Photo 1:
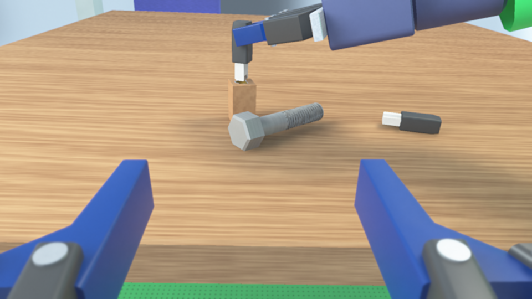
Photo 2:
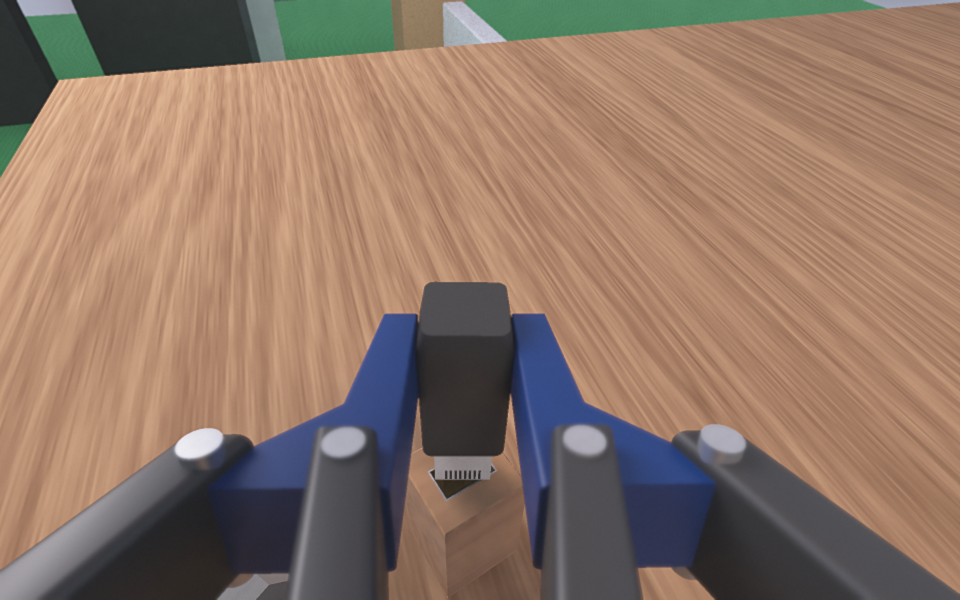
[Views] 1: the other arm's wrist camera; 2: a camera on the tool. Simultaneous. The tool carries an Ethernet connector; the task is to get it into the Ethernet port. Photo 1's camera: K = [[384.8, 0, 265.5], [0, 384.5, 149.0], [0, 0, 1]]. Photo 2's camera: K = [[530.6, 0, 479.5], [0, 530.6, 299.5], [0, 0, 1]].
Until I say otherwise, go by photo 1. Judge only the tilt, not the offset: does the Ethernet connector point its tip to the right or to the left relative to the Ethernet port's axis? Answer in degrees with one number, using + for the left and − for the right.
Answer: 0
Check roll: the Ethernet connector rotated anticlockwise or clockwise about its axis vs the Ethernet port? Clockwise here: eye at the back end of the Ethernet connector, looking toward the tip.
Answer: clockwise
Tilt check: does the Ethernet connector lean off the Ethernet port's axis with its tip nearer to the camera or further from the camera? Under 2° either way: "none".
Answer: none
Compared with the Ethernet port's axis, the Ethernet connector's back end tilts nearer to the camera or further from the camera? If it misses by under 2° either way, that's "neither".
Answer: neither
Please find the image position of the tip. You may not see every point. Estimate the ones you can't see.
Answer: (242,79)
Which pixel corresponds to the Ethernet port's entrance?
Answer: (242,81)
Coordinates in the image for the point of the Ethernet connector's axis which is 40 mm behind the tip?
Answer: (242,30)
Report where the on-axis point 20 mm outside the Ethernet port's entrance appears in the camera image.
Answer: (242,58)
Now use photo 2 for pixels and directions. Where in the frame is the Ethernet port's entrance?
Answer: (462,471)
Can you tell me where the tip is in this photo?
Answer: (462,465)
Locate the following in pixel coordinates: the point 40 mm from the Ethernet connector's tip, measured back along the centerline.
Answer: (465,340)
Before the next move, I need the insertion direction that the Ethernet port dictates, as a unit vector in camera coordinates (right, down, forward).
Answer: [-0.02, 0.73, 0.68]
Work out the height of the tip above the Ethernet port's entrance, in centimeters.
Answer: 0.2 cm
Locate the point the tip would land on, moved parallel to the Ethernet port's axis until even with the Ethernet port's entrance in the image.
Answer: (462,471)
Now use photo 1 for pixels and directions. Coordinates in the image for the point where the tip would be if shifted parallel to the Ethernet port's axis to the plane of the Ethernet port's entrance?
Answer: (242,81)
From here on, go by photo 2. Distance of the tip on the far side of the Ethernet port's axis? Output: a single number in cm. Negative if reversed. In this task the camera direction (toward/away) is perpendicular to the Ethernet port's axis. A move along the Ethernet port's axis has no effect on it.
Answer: 0.0
